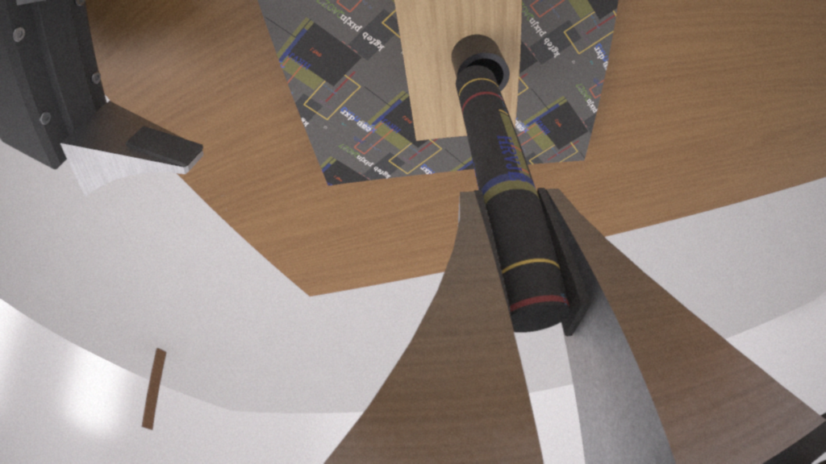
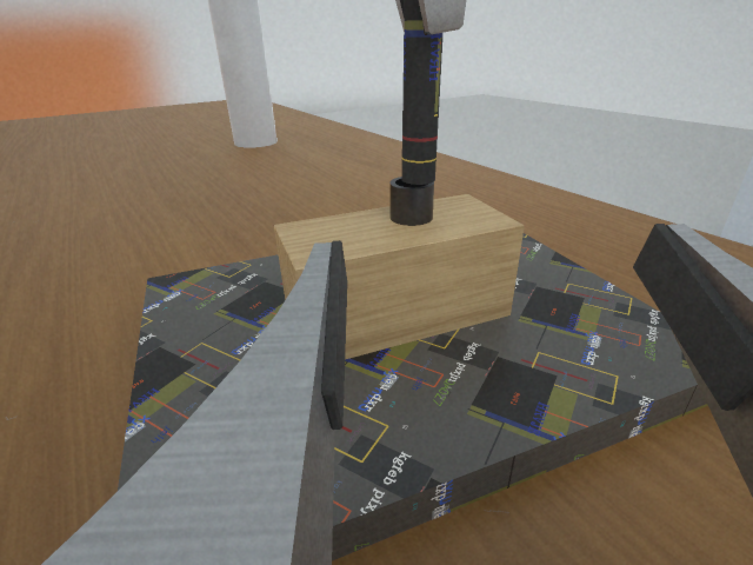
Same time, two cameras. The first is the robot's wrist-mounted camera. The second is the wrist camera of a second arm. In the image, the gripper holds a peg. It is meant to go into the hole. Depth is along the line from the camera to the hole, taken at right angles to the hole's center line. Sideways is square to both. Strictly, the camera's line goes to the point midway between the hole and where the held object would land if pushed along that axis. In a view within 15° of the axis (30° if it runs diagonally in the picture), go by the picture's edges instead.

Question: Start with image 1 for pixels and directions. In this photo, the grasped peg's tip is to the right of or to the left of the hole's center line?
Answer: Left
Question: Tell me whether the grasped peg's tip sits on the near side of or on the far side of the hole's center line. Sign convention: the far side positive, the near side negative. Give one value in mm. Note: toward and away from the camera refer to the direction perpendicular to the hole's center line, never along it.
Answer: 0.4
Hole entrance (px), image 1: [483, 76]
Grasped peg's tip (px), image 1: [475, 82]
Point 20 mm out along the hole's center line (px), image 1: [497, 115]
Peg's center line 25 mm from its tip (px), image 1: [492, 137]
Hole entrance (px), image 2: [412, 182]
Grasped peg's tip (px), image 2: [418, 179]
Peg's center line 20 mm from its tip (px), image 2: [420, 118]
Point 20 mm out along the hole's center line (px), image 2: [413, 122]
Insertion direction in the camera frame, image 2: [0.02, 0.86, 0.50]
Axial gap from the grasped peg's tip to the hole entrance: 1.5 mm
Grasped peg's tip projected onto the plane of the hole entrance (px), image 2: [418, 183]
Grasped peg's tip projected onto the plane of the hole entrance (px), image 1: [474, 80]
